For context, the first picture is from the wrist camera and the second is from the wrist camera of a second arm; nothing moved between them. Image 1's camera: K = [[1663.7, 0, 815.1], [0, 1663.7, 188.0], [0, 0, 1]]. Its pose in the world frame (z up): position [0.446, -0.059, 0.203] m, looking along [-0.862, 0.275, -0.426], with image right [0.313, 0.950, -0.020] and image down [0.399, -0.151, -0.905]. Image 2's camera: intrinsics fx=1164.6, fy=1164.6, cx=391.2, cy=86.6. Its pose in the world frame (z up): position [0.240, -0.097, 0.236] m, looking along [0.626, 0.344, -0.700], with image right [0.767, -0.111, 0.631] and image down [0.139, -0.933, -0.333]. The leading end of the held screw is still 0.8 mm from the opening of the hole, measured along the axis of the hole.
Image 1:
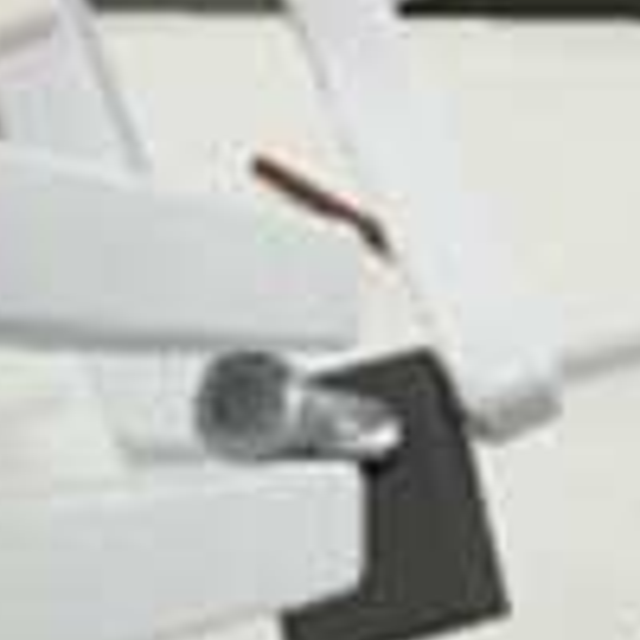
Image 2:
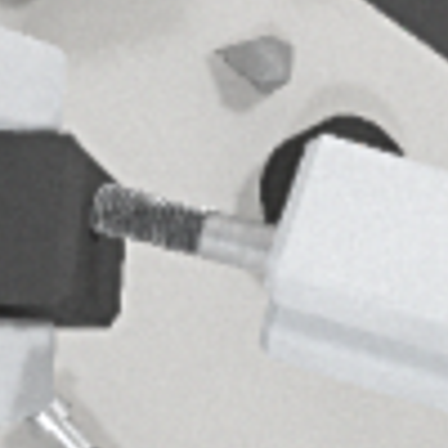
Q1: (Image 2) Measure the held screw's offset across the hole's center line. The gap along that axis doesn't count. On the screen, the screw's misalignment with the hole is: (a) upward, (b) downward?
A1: (a) upward
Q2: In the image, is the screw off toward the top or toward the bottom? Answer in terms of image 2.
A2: Top
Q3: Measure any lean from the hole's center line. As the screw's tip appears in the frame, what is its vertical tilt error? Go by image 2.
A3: Tip tilted up
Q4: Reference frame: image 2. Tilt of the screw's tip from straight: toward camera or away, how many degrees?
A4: Away, 6°
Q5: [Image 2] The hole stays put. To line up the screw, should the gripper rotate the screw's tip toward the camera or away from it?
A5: Rotate the tip 6° toward the camera.
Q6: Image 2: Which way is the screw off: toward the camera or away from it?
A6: Toward the camera, 1.2 mm.
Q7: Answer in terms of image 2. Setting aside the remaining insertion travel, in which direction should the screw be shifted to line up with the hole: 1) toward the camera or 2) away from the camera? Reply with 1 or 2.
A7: 2
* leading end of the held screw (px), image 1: (369, 431)
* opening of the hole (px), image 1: (365, 447)
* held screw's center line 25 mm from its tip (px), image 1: (250, 407)
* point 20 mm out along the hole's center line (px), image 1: (329, 429)
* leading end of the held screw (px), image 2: (100, 206)
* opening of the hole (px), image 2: (96, 215)
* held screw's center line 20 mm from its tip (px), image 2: (261, 248)
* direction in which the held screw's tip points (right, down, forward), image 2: [-0.97, -0.23, 0.11]
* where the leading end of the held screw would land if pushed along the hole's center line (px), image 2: (94, 206)
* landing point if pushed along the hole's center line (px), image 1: (370, 431)
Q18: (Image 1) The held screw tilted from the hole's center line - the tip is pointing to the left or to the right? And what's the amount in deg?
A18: right, 14°
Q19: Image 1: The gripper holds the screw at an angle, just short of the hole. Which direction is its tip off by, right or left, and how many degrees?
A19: Right, 14 degrees
